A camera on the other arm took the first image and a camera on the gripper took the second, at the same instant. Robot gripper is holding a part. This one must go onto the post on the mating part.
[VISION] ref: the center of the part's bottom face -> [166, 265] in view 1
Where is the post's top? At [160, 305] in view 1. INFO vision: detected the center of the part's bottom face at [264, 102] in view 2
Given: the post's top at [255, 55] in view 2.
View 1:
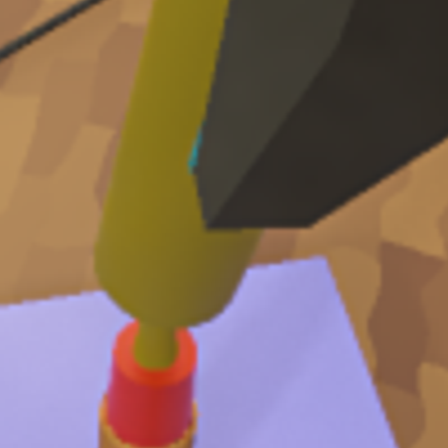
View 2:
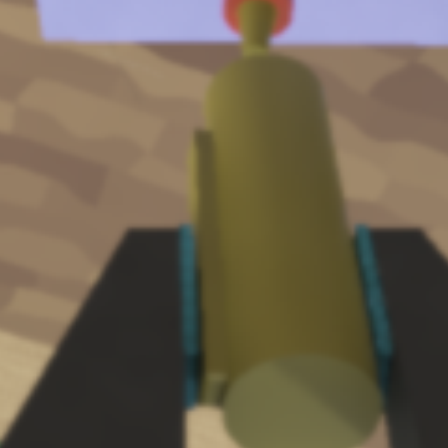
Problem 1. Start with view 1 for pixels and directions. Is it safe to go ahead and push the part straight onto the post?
Not yet. Tilt the part's back end 7° to the left and 4° further from the camera, pivoting on its leading end. Shift the part 1.7 mm further from the camera. Then slide it straight on.

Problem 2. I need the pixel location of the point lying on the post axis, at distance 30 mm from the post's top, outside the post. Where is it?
[179, 121]

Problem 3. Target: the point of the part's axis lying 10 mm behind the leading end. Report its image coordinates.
[185, 212]

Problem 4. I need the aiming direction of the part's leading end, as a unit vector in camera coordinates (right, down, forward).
[-0.17, 0.39, 0.91]

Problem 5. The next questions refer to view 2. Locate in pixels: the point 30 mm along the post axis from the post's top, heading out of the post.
[245, 208]

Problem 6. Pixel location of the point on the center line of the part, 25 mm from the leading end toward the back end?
[279, 223]

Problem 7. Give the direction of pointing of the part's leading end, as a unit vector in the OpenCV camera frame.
[0.00, -0.51, 0.86]

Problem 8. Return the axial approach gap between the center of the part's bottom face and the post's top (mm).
9.7

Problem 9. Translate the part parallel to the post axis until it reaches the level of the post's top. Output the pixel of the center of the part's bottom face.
[266, 56]

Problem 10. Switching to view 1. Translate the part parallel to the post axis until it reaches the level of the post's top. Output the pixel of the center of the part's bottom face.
[161, 316]

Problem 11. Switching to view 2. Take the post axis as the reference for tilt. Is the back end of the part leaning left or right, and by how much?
Right, 6°

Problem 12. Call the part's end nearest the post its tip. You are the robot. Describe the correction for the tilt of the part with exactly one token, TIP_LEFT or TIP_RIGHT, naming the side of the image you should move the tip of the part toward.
TIP_RIGHT

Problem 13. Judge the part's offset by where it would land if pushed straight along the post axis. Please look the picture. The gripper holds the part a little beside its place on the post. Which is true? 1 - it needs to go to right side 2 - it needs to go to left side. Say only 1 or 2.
2

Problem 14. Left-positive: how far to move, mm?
1.7 mm
